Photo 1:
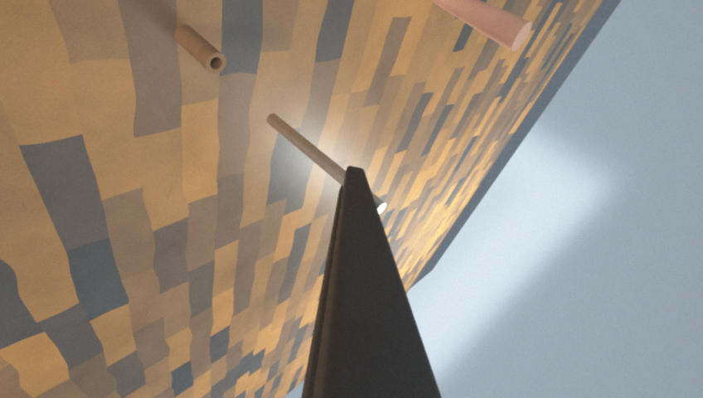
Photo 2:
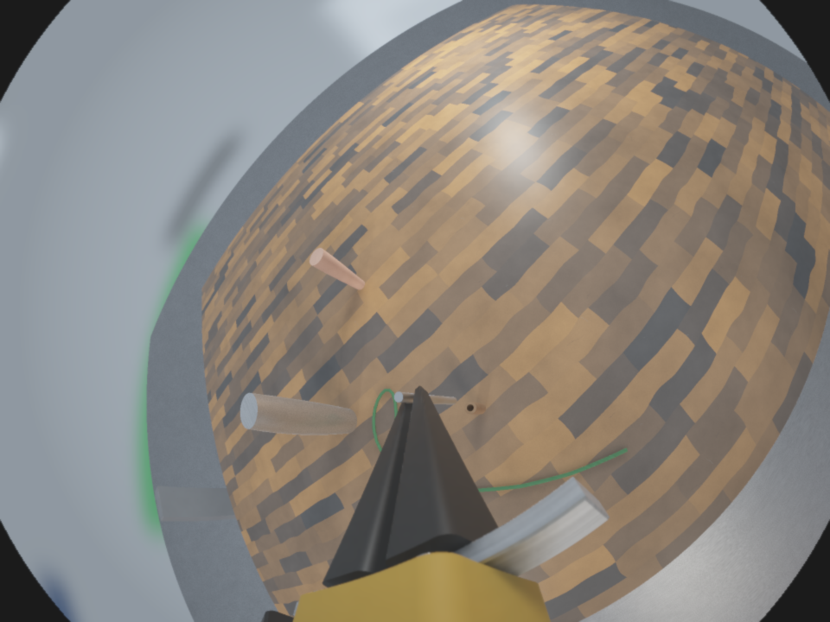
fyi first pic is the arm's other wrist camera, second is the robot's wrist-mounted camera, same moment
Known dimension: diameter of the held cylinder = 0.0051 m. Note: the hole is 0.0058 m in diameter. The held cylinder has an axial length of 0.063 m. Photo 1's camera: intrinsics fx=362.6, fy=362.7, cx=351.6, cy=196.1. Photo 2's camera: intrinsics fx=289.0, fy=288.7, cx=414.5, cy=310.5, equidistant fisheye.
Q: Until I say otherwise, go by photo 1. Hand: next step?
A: Tilt the held cylinder's back end 2° toward the bottom of the picture and 2° away from the viewer, pivoting on its tip. Shift the held cylinder 2 mm toward the top of the picture and 4 mm toward the viewer. Then push it straight in.
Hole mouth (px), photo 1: (216, 63)
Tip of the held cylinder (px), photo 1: (271, 118)
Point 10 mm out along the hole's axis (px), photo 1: (227, 73)
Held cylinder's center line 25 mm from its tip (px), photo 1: (309, 149)
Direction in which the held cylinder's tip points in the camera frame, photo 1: [-0.69, -0.58, 0.44]
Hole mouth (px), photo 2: (470, 407)
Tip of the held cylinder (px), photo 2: (453, 400)
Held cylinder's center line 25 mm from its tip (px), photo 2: (436, 399)
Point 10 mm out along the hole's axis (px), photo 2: (466, 407)
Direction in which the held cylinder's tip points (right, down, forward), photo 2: [0.52, 0.29, 0.80]
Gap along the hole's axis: 42 mm
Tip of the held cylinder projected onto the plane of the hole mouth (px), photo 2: (472, 403)
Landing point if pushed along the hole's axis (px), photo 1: (218, 70)
